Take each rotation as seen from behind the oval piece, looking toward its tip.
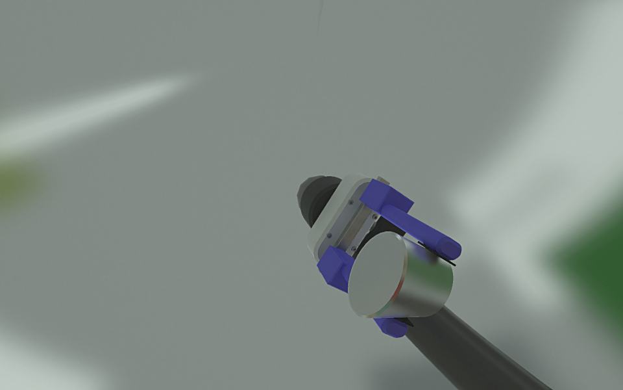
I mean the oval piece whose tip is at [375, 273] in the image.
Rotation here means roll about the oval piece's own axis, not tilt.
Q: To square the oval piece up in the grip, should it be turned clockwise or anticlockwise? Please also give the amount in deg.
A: 9 degrees anticlockwise

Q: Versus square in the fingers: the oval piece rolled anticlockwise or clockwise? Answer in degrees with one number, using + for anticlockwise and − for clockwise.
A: -9
